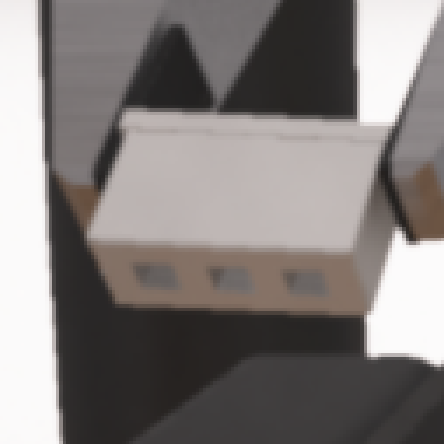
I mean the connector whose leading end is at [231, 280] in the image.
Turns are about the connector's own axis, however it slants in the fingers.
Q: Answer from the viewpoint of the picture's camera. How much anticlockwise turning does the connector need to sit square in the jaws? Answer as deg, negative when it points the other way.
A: +6
